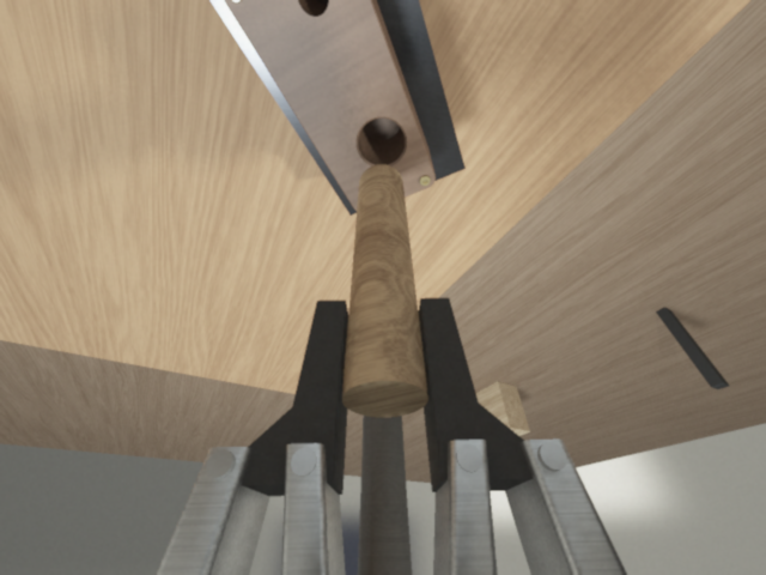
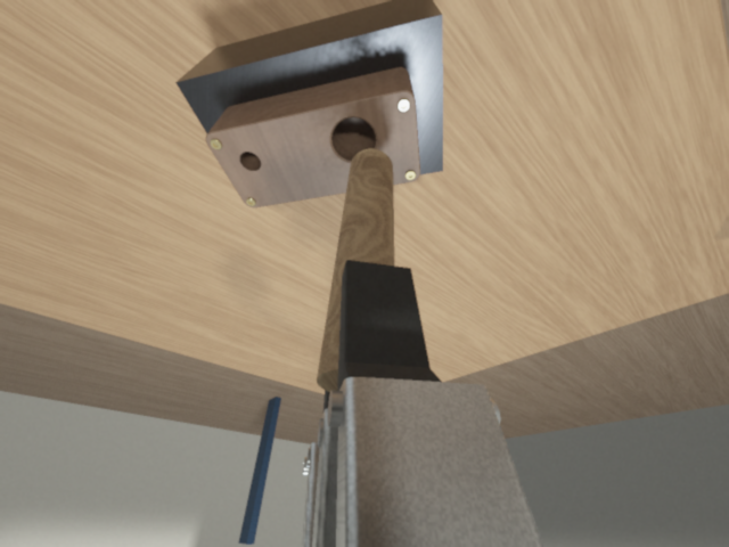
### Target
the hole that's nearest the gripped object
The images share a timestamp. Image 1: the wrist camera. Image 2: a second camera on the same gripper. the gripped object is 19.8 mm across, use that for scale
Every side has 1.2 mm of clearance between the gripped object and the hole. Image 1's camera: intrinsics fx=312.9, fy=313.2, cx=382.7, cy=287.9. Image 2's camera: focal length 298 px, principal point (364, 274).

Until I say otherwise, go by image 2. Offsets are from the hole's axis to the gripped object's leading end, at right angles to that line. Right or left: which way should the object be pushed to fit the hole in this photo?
It should be pushed to the left.
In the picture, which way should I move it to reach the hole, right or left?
left
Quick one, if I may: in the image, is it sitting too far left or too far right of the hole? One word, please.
right
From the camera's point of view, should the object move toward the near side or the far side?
Toward the near side.
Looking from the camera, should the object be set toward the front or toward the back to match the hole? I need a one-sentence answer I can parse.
It should be set toward the front.
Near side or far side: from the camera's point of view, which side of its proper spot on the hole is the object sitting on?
Far side
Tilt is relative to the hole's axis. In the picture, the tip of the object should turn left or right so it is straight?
left
